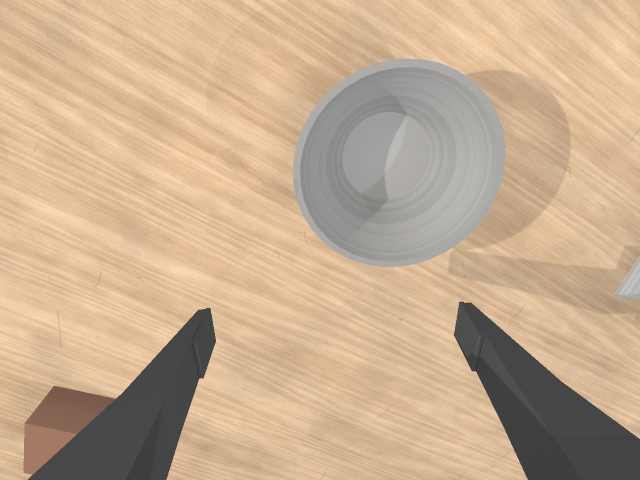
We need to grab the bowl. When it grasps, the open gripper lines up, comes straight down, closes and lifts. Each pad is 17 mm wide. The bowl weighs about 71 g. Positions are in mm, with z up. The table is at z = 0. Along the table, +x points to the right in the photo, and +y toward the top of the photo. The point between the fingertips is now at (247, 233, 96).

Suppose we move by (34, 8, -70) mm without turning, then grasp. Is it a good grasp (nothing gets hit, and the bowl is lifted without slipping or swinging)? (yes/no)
no

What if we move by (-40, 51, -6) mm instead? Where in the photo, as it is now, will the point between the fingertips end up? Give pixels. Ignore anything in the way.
(229, 201)

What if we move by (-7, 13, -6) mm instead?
(318, 286)
